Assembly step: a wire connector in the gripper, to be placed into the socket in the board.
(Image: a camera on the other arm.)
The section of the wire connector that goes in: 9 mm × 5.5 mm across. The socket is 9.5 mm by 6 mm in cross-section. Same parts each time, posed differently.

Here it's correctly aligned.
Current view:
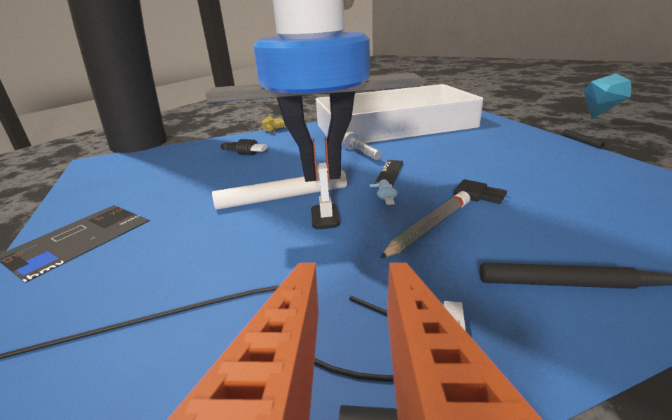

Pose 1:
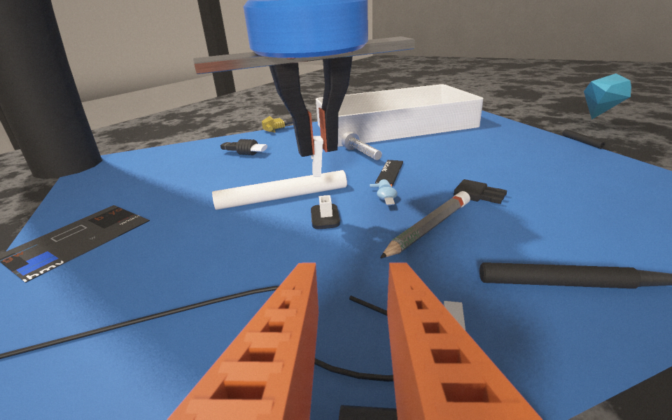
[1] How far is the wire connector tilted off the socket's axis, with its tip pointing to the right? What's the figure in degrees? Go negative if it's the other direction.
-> -7
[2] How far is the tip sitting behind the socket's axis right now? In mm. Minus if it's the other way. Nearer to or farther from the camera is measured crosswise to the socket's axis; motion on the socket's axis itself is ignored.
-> -1.1
